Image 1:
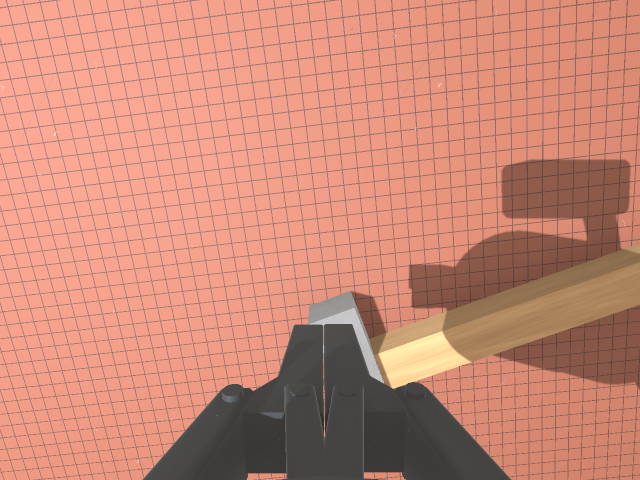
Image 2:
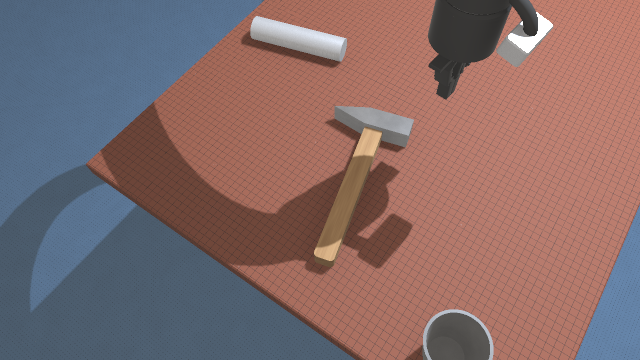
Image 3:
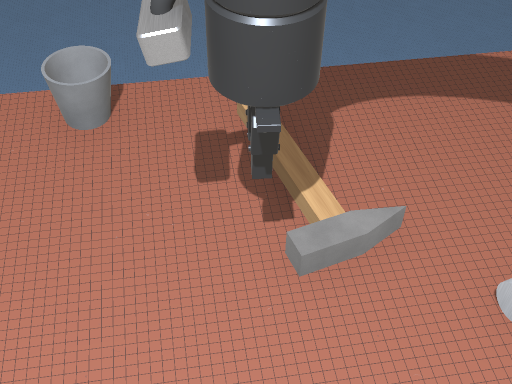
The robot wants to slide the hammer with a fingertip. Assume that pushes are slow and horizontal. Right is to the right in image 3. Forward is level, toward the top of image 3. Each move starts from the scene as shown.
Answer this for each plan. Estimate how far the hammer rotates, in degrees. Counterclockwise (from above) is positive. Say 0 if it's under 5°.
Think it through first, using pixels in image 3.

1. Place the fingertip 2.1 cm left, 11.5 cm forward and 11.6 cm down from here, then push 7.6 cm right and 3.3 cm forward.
Center of mass: (332, 228)
Path: (237, 173) to (309, 152)
Looking along the push, its line passes 10.7 cm left of the center of mass.
Pushing on the left turns it clockwise.
Answer: -22

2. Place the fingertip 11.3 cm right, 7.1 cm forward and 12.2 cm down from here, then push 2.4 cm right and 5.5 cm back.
Center of mass: (332, 228)
Path: (372, 210) to (405, 254)
Looking along the push, its line passes 5.3 cm left of the center of mass.
Pushing on the left turns it clockwise.
Answer: -35

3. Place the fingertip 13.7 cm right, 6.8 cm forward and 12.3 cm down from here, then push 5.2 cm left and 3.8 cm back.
Center of mass: (332, 228)
Path: (396, 213) to (347, 242)
Looking along the push, its line passes 1.5 cm left of the center of mass.
Pushing on the left turns it clockwise.
Answer: -26
